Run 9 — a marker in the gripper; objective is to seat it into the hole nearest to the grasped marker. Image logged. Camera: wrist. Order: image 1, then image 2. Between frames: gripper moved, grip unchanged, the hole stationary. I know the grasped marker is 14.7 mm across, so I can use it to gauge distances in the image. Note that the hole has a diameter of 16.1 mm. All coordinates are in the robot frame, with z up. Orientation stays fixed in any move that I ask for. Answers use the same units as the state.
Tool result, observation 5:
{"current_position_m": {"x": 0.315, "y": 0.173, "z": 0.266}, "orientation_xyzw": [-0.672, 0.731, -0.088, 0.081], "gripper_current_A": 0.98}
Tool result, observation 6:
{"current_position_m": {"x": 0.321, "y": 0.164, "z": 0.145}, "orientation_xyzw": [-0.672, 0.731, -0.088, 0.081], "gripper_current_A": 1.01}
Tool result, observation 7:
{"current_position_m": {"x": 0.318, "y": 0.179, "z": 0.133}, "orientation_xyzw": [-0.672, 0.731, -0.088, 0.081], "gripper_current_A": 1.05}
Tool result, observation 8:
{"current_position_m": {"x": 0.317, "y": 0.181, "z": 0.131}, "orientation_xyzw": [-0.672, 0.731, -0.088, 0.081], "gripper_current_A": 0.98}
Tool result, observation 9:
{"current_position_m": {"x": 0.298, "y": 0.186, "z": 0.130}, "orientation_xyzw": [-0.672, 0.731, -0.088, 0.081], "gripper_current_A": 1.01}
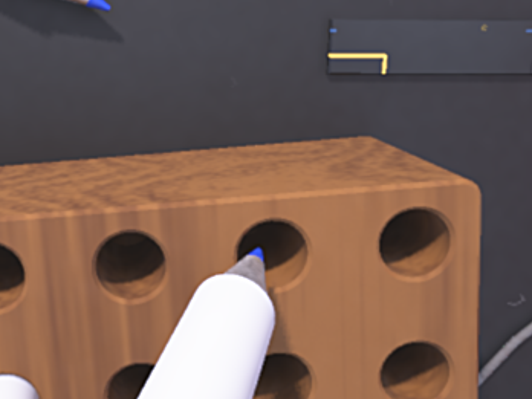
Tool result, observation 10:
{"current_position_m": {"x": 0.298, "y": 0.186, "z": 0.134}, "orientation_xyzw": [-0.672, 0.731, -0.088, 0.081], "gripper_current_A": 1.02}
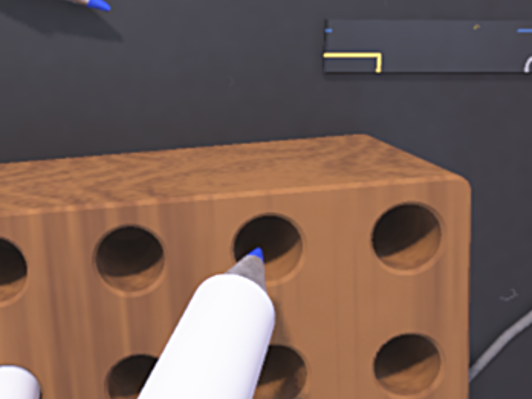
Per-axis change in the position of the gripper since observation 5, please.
{"x": -0.017, "y": 0.013, "z": -0.132}

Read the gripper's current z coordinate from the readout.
0.134
